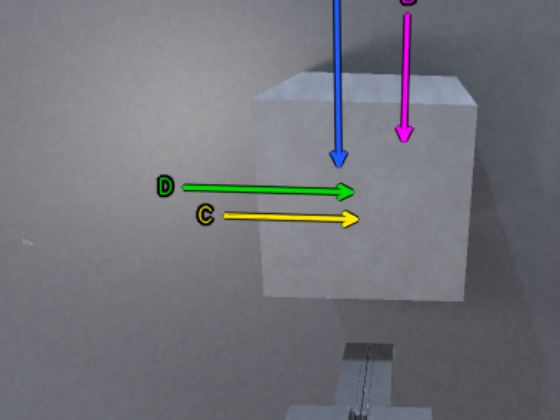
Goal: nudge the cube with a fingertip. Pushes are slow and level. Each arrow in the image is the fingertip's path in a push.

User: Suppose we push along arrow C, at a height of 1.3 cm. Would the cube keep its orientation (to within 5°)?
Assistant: No
